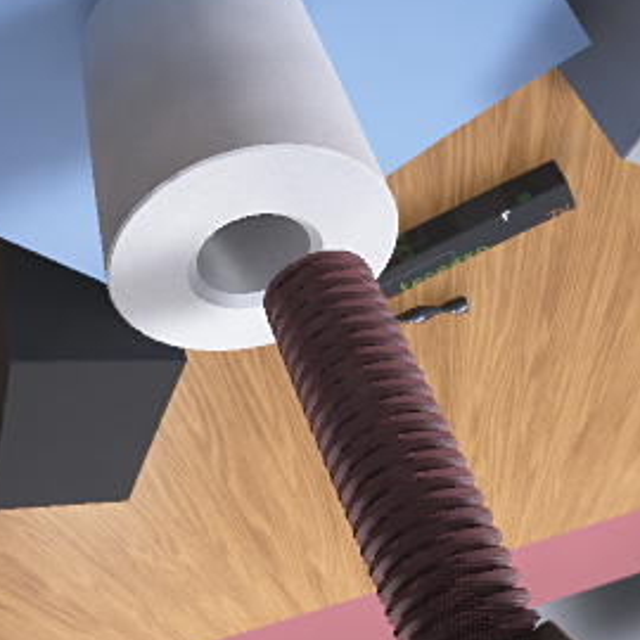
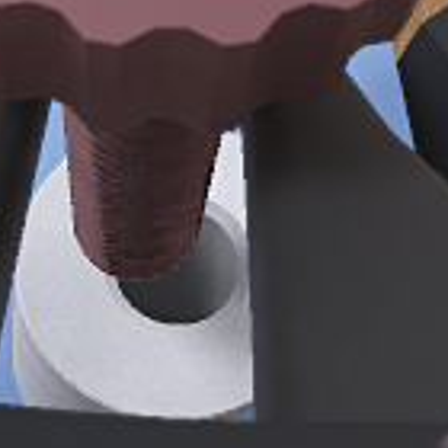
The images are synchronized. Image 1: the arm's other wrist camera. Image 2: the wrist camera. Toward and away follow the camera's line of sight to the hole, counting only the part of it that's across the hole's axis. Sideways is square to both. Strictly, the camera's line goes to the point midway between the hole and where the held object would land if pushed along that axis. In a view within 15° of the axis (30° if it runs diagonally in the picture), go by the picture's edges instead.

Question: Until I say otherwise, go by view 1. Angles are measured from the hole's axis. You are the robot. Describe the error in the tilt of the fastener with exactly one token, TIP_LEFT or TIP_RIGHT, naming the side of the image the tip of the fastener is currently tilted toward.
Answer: TIP_LEFT

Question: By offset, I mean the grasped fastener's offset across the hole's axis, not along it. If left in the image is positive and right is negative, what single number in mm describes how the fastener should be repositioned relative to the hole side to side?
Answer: +9 mm

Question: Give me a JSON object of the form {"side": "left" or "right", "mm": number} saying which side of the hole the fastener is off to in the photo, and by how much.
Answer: {"side": "right", "mm": 9}

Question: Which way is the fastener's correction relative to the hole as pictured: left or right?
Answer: Left

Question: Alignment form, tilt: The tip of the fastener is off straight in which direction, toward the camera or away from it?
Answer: The tip is off straight by 2° away from the camera.

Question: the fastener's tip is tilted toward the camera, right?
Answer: no

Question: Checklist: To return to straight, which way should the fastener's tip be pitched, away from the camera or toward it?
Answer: The tip should be pitched 2° toward the camera.
